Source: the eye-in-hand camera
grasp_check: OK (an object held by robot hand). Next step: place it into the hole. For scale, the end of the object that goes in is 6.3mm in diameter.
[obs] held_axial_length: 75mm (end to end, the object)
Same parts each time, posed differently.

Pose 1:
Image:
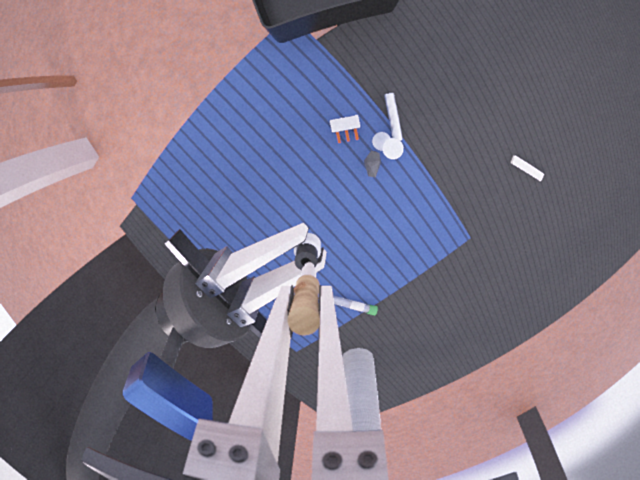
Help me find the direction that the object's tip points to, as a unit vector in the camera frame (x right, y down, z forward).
[-0.01, -0.19, 0.98]

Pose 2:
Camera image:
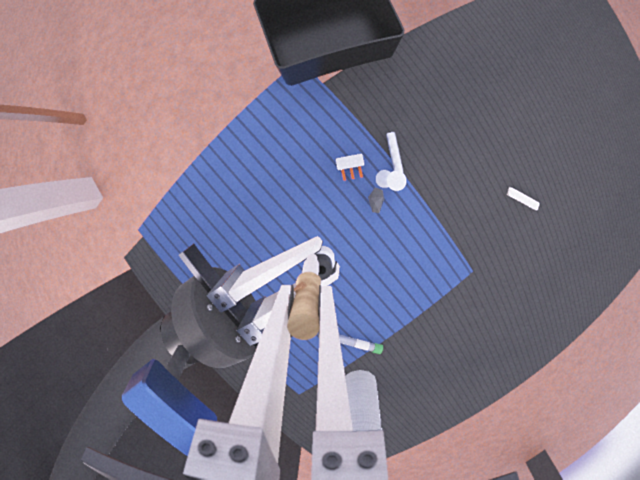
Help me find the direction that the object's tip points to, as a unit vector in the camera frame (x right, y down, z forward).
[0.02, -0.30, 0.95]

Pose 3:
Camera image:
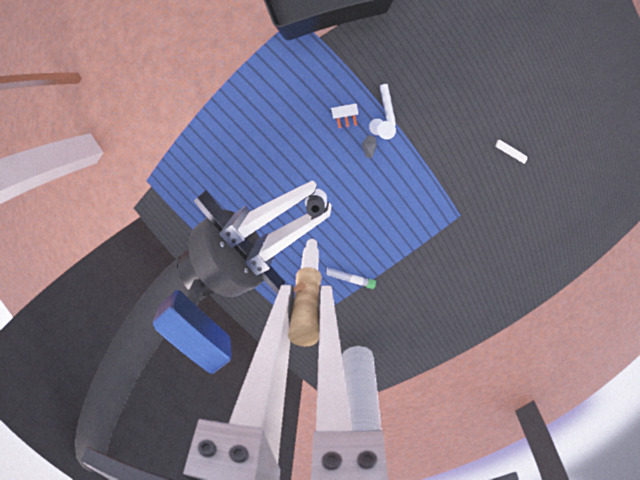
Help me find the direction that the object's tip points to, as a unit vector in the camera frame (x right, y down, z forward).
[0.02, -0.49, 0.87]

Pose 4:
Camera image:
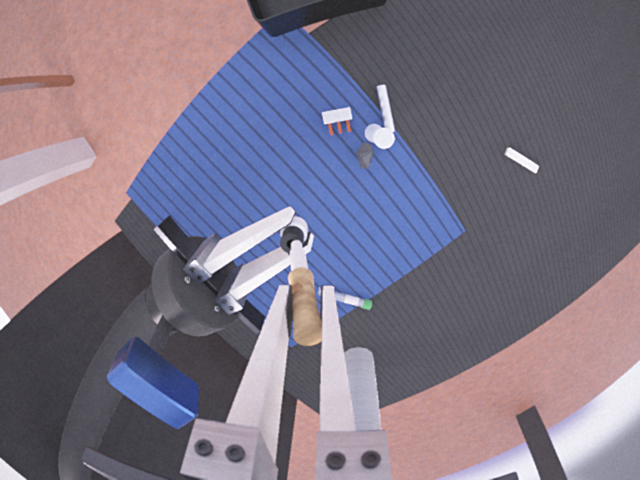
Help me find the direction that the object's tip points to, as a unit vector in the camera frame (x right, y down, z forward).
[-0.14, -0.47, 0.87]

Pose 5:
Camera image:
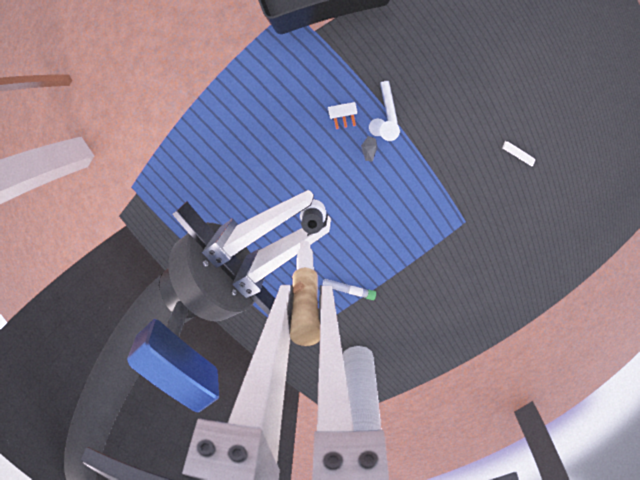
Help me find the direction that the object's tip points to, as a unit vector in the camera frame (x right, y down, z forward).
[-0.05, -0.47, 0.88]
